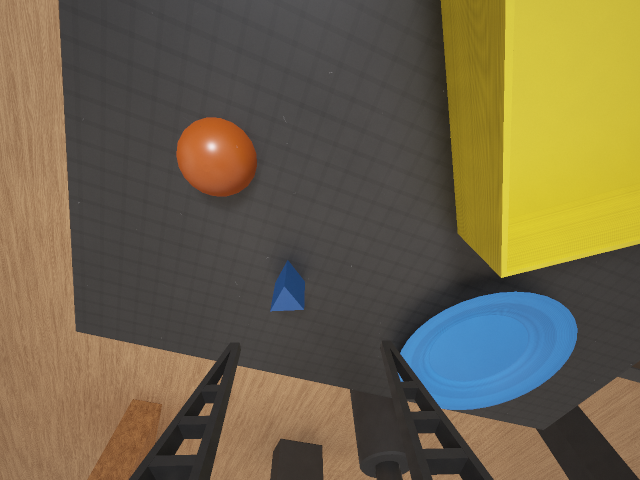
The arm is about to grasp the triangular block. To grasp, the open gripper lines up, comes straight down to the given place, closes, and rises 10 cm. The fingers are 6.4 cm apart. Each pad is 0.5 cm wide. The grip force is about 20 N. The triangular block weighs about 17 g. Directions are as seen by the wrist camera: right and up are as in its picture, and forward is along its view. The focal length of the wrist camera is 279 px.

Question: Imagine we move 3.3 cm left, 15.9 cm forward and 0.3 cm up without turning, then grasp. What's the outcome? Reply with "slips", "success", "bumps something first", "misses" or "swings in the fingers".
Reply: success

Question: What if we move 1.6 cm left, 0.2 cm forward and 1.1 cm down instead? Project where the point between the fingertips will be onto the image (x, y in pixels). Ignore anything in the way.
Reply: (276, 367)

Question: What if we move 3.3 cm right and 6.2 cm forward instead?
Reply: (363, 310)

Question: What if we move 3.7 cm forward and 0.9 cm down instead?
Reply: (313, 336)

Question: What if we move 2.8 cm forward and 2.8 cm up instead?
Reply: (312, 276)
